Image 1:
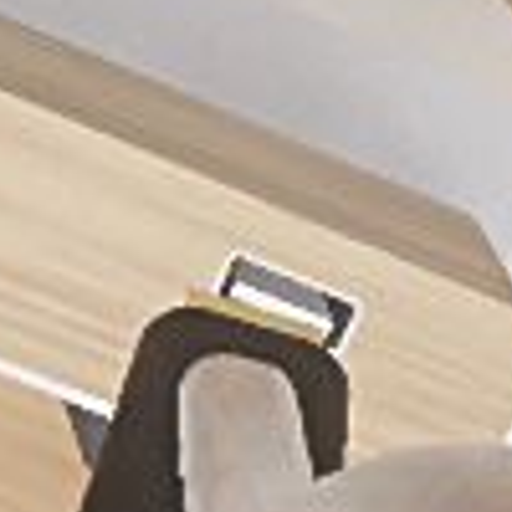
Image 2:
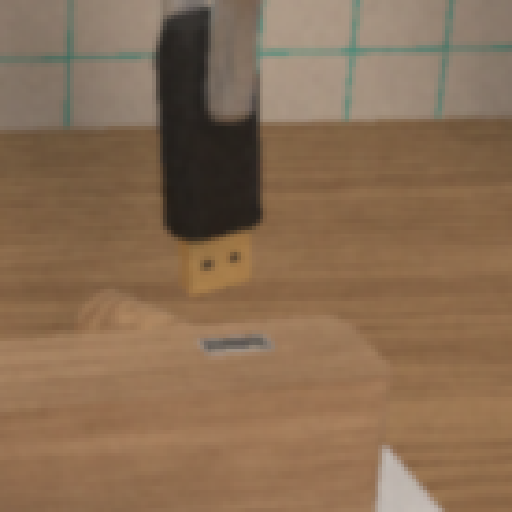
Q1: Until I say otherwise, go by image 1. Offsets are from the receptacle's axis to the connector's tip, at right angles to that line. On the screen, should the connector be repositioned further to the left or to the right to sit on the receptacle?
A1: It should be repositioned further to the right.

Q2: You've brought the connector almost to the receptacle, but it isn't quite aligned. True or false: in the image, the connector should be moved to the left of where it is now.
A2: False

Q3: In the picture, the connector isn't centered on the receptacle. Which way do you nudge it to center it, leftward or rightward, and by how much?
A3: Rightward, 3.6 mm

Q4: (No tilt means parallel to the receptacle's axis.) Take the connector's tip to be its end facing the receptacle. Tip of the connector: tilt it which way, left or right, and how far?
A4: 7° to the left

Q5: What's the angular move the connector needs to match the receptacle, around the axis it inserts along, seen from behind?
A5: 8 degrees clockwise

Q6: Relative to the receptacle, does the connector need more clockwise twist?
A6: Yes.

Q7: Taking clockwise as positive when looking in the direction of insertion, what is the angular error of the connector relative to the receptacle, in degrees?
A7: -8°

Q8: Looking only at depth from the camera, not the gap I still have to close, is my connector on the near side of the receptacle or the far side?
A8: It's on the near side.

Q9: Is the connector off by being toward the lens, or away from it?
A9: Toward the lens, 2.8 mm.
